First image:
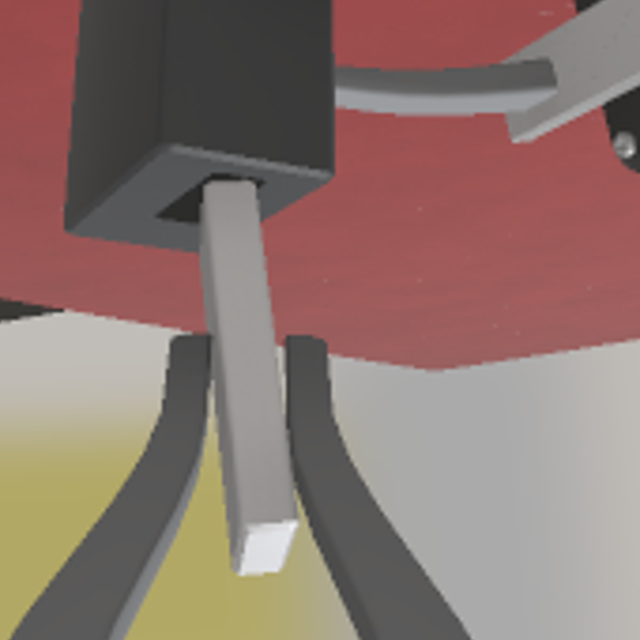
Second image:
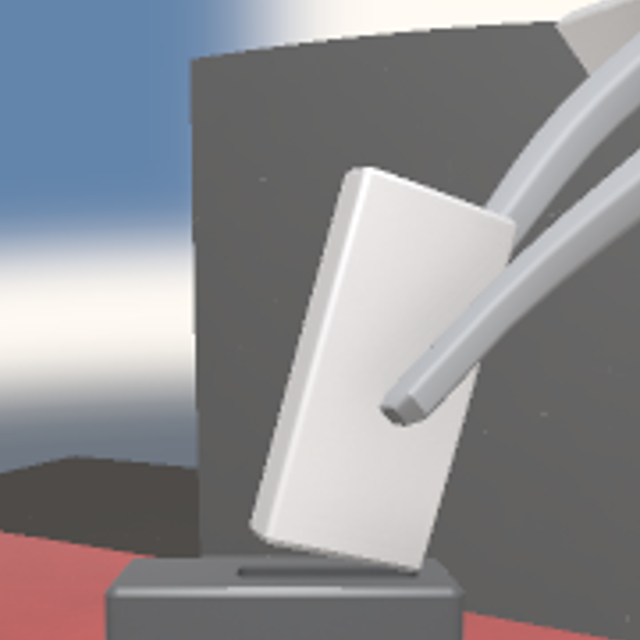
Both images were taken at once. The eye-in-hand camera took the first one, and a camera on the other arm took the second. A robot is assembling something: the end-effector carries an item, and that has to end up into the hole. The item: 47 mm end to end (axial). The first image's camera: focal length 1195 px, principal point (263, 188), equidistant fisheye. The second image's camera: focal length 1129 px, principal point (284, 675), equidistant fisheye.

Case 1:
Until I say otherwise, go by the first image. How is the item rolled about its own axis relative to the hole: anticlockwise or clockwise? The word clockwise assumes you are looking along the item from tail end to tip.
Anticlockwise
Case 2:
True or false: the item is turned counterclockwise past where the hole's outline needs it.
True
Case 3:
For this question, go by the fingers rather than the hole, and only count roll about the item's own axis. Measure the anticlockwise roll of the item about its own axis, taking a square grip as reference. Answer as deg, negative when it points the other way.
-3
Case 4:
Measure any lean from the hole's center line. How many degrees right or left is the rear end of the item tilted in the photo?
7° right.
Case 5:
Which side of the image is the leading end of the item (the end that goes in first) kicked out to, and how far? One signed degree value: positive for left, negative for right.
7°
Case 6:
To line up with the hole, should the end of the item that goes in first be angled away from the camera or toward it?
toward
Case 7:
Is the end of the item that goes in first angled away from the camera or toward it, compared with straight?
away
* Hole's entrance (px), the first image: (207, 200)
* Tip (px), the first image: (225, 220)
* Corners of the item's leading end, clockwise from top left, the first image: (208, 181), (248, 179), (240, 254), (204, 257)
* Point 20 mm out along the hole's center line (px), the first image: (203, 341)
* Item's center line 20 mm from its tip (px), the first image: (240, 351)
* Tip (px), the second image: (334, 553)
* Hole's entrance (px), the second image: (327, 572)
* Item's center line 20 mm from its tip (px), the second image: (377, 402)
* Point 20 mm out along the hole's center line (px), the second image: (328, 418)
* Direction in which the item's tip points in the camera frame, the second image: [-0.26, 0.93, 0.27]
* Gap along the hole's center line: 3 mm
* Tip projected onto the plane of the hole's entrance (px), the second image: (334, 575)
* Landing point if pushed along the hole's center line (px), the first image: (225, 200)
